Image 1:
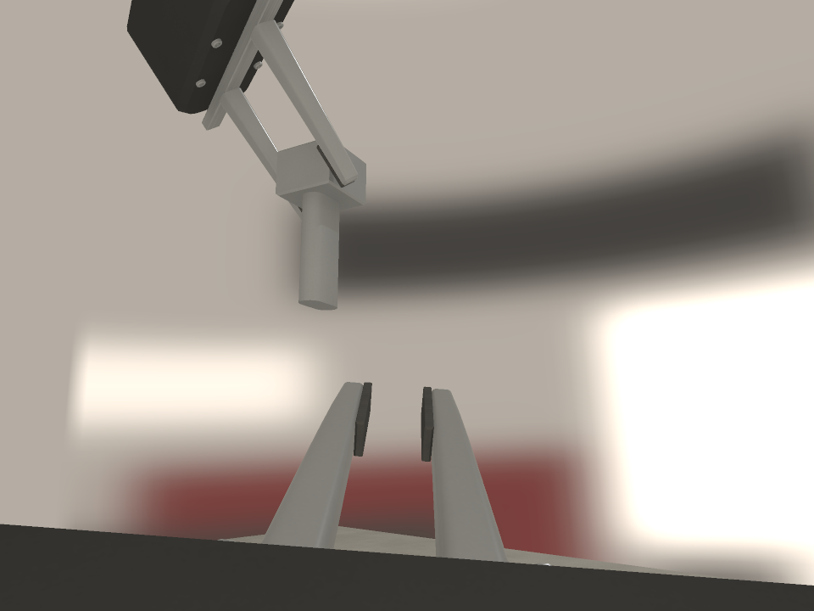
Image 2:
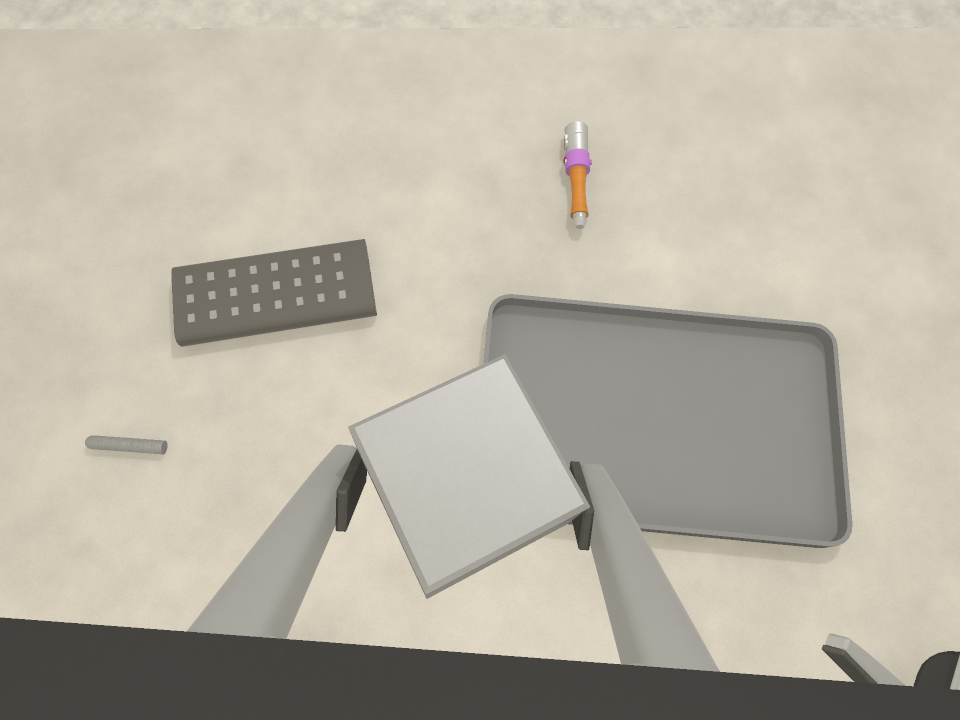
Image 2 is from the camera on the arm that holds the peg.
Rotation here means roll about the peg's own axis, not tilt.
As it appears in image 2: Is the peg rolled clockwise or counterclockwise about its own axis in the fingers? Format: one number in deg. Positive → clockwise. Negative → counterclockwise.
-31.3
